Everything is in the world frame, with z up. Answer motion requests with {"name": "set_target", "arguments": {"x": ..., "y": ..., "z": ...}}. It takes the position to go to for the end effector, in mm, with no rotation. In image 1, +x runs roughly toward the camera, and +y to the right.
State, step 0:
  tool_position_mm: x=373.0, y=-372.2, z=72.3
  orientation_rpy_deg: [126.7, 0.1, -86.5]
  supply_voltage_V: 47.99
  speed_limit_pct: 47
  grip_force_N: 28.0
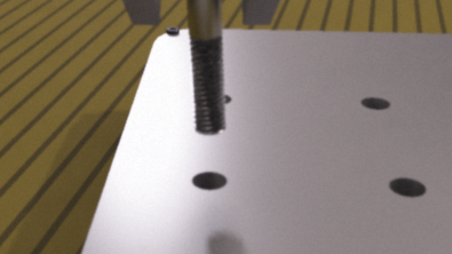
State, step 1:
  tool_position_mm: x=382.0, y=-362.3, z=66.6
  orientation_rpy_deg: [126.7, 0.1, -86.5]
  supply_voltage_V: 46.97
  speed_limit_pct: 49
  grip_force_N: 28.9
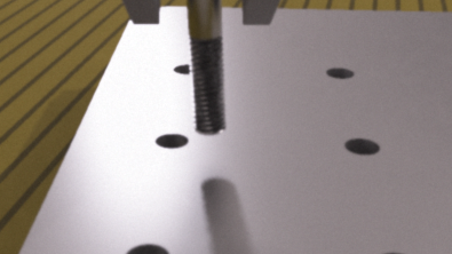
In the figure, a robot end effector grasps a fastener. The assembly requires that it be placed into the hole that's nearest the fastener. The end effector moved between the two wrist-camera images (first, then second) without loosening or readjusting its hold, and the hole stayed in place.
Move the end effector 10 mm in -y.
{"name": "set_target", "arguments": {"x": 382.0, "y": -372.3, "z": 66.6}}
